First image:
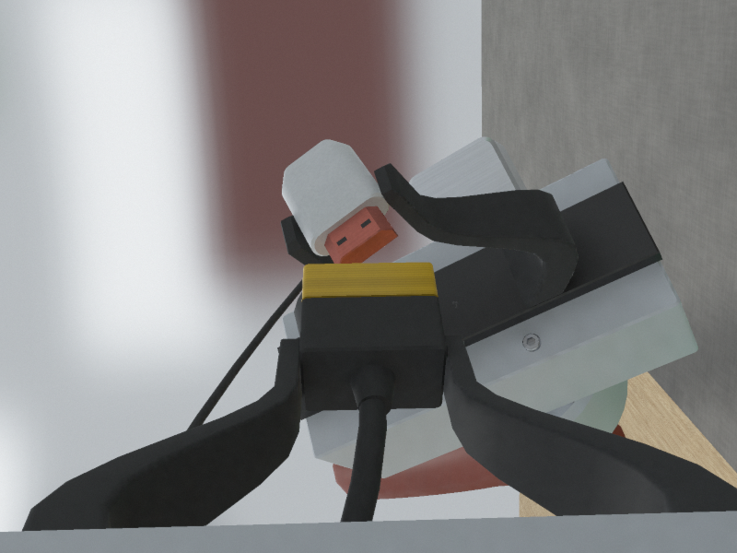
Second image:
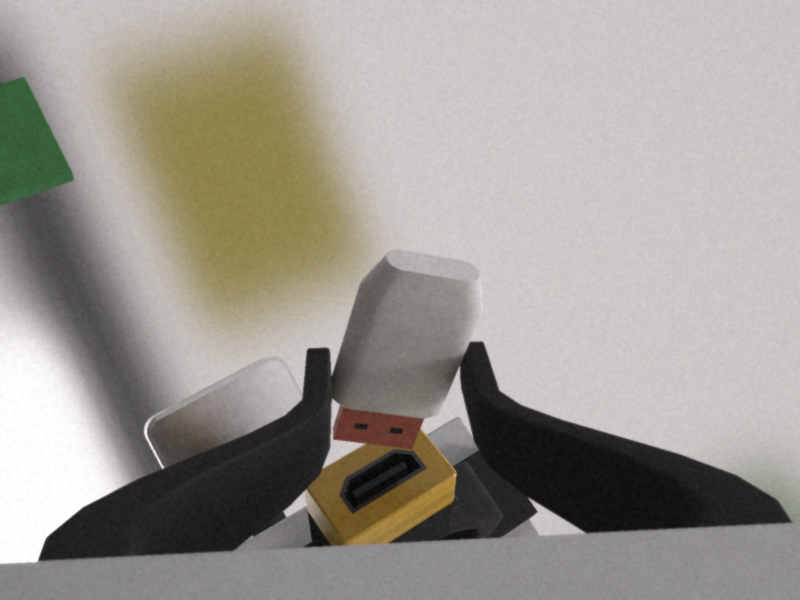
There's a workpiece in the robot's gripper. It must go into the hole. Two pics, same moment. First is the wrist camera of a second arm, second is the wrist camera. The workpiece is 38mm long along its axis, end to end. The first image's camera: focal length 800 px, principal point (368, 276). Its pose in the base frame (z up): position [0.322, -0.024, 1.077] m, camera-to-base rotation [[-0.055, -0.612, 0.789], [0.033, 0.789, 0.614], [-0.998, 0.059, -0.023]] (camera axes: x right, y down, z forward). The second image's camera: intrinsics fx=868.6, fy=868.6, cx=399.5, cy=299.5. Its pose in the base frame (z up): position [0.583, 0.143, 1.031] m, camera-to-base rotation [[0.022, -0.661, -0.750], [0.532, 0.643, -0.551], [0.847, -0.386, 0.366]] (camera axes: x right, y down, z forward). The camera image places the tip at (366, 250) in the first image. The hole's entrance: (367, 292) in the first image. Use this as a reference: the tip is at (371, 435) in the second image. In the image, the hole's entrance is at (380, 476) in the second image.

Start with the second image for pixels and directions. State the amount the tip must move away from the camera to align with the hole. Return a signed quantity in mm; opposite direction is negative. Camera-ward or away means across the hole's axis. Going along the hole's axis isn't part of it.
-1.9
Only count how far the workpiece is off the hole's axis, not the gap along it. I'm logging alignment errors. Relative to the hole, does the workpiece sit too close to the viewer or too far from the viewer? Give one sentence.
It sits too far from the viewer.
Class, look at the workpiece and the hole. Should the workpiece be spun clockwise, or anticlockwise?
anticlockwise
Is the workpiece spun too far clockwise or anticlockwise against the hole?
clockwise
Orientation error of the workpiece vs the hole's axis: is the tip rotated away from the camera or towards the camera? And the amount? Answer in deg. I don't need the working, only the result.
11° towards
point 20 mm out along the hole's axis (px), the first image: (364, 234)
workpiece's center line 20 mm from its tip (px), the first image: (334, 199)
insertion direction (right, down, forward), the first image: [0.04, 0.61, -0.79]
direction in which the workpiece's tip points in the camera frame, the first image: [0.36, 0.59, -0.72]
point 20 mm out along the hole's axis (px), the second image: (379, 415)
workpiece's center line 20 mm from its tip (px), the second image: (402, 351)
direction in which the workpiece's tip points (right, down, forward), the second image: [-0.26, 0.77, 0.58]
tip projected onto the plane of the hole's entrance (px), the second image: (372, 467)
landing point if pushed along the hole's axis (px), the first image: (368, 283)
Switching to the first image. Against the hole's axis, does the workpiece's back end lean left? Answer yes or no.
yes
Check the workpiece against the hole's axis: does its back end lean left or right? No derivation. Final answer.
left
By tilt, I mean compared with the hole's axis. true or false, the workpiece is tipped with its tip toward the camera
false
